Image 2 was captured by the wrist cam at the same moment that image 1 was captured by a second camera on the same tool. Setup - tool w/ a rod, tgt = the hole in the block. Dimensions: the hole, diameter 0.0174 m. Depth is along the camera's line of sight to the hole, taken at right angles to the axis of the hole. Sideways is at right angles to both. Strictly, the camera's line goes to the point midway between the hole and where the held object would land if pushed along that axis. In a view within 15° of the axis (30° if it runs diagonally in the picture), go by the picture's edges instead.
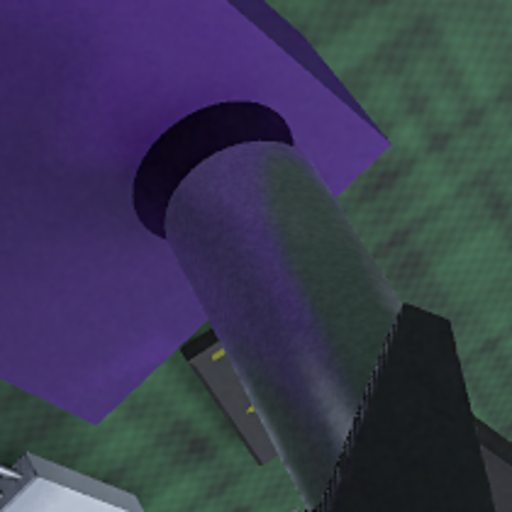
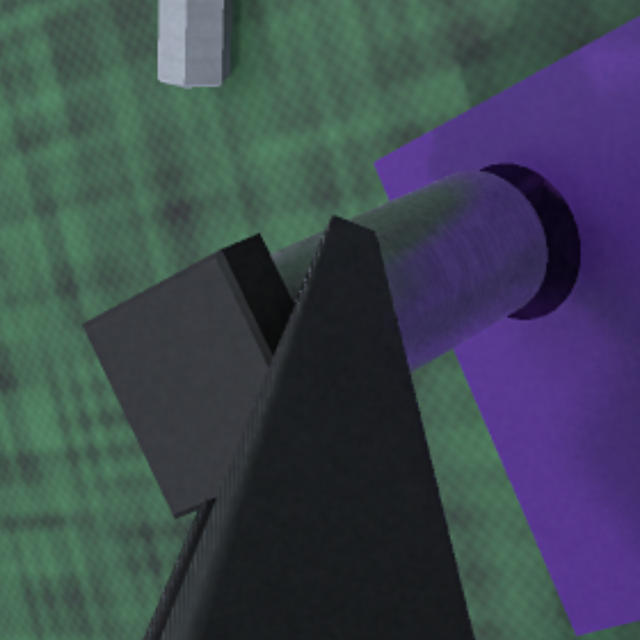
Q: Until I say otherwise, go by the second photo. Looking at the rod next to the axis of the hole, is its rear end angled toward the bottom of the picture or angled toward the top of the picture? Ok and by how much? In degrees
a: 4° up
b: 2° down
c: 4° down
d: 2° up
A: c
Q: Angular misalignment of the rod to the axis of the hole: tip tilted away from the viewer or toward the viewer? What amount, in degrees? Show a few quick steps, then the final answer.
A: Tip at (490, 238)
30 mm back along its center line: (326, 322)
If it were straight, that would be at (306, 304)
The difference has a component of 11.6 px toward the viewer
At about 7.73 px/mm, that's 11.6 / 7.73 = 1.5 mm
Its rear end leans asin(1.5 / 30) = 3° that way, so its tip points away from the viewer
=> 3° away
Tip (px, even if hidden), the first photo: (236, 195)
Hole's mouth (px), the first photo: (214, 173)
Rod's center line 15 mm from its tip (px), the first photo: (292, 293)
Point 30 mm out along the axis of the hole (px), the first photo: (356, 375)
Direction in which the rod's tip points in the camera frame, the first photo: [-0.42, -0.63, 0.65]
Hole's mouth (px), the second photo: (512, 242)
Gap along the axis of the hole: 3.1 mm
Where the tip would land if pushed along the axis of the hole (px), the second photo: (506, 232)
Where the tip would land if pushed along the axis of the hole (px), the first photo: (223, 177)
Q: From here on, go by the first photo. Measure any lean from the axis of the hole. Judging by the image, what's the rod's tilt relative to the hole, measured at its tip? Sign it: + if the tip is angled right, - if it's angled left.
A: 4°
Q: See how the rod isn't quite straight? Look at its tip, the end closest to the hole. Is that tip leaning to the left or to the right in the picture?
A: Right
